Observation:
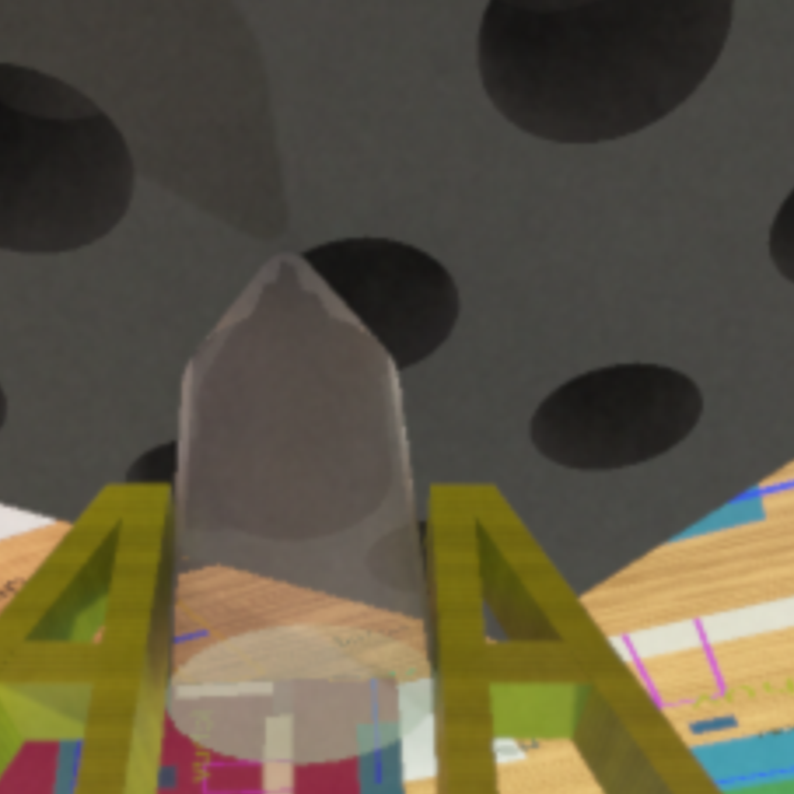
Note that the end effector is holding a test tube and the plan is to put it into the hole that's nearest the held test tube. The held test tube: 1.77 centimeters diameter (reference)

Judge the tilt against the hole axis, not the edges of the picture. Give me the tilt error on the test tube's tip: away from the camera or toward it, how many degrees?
Away from the camera, 6°
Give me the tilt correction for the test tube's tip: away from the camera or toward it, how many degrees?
Toward the camera, 6°
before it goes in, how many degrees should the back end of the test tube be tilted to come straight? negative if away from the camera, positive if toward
-6°
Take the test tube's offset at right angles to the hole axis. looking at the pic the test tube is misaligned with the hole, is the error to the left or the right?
to the left
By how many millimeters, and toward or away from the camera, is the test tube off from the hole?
9.0 mm toward the camera.
